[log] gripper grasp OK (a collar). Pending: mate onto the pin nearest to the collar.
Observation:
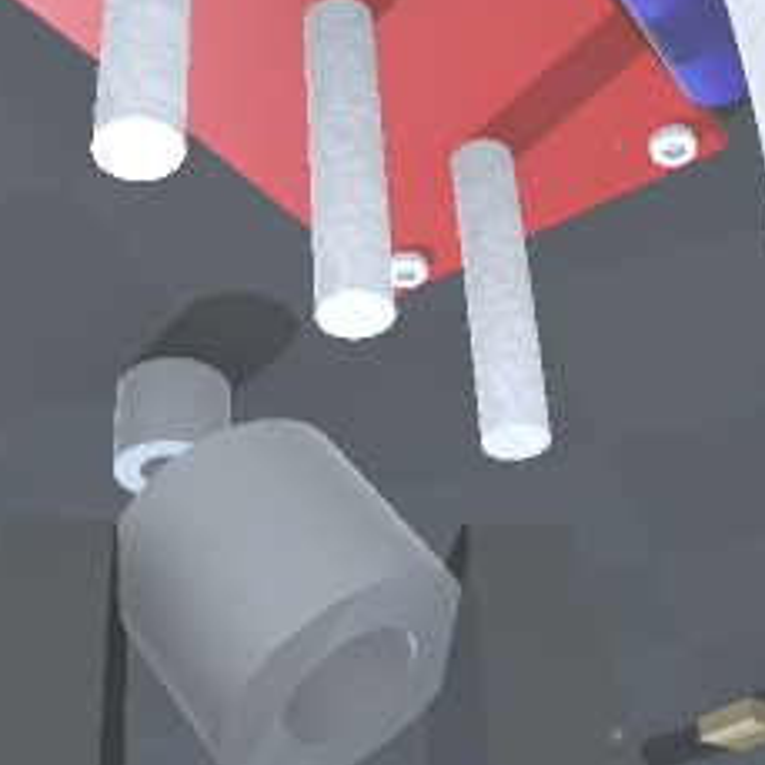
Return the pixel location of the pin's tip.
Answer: [138, 149]
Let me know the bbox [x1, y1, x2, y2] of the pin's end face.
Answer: [92, 117, 184, 180]
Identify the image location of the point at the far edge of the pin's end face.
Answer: [138, 180]
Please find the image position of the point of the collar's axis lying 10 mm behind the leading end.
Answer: [306, 631]
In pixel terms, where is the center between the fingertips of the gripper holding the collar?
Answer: [283, 568]
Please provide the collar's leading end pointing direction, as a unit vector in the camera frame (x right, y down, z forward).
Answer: [-0.50, -0.62, 0.61]
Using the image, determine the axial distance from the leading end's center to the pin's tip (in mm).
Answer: 36.2 mm
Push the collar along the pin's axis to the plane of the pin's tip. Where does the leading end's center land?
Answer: [226, 117]
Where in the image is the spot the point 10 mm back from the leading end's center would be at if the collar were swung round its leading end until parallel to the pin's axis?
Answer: [221, 671]
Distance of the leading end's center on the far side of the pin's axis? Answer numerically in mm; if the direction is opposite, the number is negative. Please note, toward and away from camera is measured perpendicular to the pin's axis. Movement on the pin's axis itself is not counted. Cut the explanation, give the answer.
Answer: -4.1
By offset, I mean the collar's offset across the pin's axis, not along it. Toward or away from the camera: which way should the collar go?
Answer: Away from the camera
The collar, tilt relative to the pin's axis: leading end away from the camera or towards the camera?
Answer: away
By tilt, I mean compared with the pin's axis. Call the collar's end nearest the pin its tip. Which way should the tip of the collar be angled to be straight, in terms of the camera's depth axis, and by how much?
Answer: Toward the camera, 17°
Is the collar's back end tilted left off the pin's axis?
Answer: no
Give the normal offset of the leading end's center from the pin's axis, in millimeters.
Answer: 8.0 mm
